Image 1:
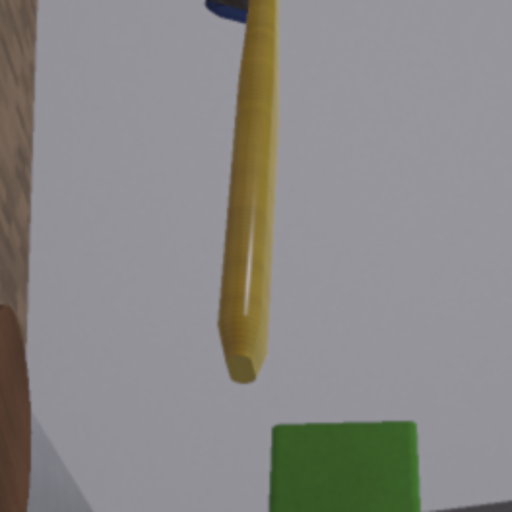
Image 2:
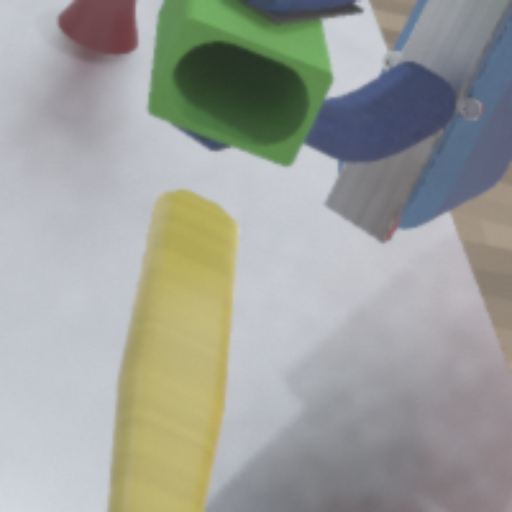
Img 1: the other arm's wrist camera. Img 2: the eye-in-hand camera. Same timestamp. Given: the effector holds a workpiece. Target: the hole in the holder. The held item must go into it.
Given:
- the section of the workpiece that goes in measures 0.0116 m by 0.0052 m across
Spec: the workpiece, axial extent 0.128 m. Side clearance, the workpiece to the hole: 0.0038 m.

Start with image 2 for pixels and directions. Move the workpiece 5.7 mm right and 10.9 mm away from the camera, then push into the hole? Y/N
No. That move goes the wrong way. Swing the workpiece's rear end 2.9° right, pivoting on its leading end. Turn it 3.5° counterclockwise, as seen from its rear end. Move the workpiece 5.7 mm right and 10.9 mm towards the camera. Then guide it straight in.
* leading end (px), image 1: (241,369)
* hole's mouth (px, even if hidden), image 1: (345,461)
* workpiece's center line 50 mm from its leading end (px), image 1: (261,65)
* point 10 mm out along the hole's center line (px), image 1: (345,377)
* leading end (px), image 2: (197,206)
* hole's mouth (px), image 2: (240,94)
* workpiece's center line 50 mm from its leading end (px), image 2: (166,429)
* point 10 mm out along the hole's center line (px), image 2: (241,123)
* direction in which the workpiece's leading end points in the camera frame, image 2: [0.07, -0.32, 0.94]
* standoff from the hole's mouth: 11.7 mm
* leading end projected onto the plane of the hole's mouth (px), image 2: (198,167)
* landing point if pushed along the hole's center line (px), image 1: (235,467)

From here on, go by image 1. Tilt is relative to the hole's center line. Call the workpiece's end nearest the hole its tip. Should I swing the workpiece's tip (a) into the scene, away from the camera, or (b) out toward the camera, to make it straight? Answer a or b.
a
